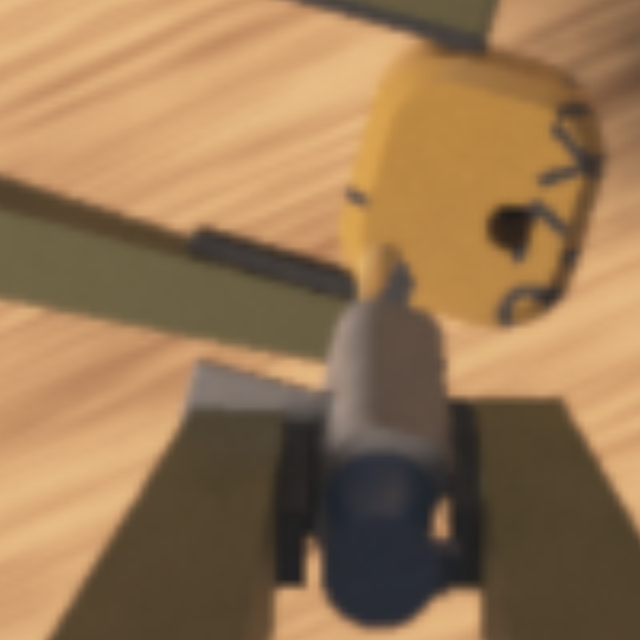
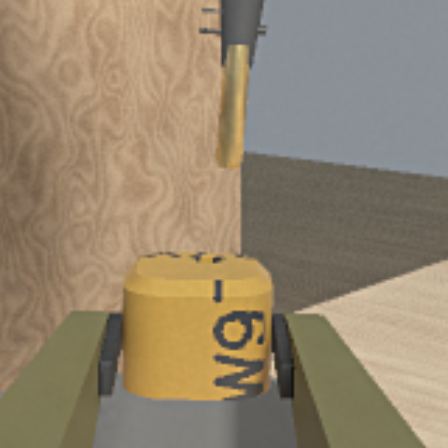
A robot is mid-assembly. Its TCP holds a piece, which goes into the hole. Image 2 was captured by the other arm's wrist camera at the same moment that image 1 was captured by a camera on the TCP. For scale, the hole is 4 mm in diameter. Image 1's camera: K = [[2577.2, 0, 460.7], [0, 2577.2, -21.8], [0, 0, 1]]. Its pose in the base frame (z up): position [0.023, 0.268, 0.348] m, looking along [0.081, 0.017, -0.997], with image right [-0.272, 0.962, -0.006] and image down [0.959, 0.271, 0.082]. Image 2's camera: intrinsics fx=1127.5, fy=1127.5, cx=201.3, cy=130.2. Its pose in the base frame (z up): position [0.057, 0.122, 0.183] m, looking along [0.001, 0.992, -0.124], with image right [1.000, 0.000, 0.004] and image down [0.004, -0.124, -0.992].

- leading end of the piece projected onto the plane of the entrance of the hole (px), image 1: (389, 224)
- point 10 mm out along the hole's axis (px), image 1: (513, 252)
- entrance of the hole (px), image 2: (208, 259)
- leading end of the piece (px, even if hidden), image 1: (383, 261)

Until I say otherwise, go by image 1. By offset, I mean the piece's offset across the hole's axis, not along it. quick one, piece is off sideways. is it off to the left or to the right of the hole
to the left
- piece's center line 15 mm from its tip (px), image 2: (237, 56)
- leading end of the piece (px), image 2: (228, 167)
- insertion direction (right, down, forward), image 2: [-0.01, 0.99, 0.12]

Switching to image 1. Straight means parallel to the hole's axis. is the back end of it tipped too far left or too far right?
right

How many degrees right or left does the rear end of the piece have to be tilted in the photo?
2° left.
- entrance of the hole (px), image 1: (511, 228)
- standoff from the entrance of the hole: 15 mm
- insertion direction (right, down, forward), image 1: [0.01, -0.09, 1.00]

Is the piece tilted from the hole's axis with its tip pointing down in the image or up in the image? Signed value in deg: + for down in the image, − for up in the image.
-4

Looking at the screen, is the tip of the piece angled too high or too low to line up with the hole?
Too high
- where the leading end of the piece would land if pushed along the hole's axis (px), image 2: (226, 276)
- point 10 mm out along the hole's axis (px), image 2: (209, 191)

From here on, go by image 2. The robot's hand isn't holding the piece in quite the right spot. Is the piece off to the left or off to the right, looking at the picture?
It's off to the right.
